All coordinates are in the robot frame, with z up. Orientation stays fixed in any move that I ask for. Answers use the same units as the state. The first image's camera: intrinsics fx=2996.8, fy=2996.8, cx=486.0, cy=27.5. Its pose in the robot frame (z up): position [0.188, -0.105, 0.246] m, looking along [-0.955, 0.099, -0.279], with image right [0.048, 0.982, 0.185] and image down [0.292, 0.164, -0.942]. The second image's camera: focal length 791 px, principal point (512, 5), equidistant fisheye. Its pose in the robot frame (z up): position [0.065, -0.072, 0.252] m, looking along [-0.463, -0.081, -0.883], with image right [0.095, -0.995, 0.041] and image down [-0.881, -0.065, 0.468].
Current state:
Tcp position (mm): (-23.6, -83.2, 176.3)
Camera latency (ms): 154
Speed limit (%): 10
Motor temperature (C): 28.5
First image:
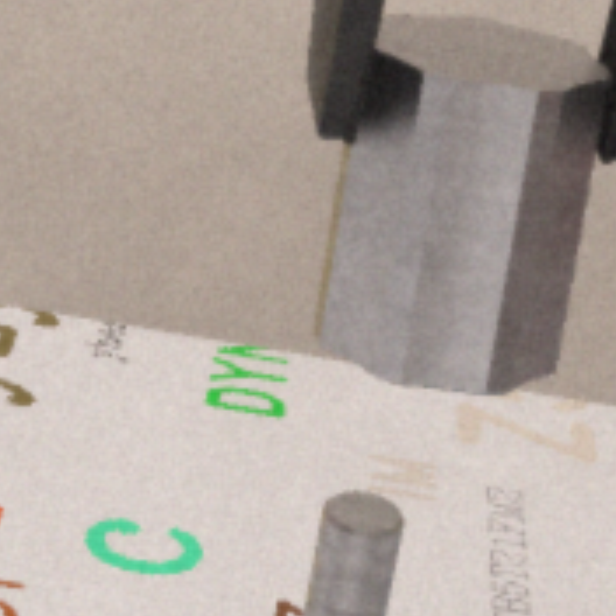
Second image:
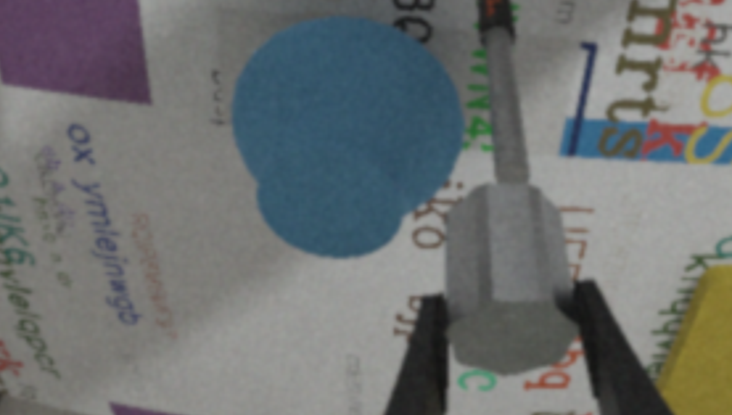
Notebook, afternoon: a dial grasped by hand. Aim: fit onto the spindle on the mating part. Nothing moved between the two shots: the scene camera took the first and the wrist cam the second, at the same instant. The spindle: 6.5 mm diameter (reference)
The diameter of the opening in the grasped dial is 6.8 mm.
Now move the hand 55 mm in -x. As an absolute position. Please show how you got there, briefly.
Now at (-23.6, -83.2, 176.3)
Move by (-55.0, 0.0, 0.0)
x: -23.6 - 55.0 = -78.6
y: -83.2 + 0.0 = -83.2
z: 176.3 + 0.0 = 176.3
Final answer: (-78.6, -83.2, 176.3)
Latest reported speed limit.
10%
